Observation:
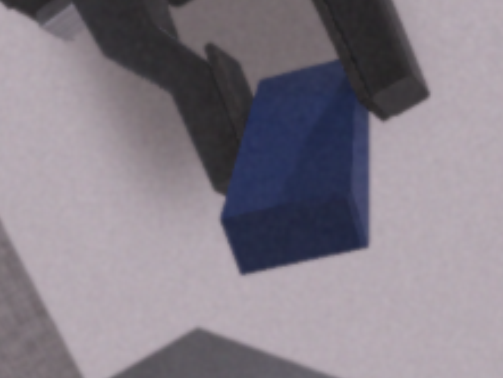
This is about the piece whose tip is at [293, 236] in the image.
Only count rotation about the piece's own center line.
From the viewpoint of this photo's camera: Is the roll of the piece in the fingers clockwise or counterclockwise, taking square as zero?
clockwise
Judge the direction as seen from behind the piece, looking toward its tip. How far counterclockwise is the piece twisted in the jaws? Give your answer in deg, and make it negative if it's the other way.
16
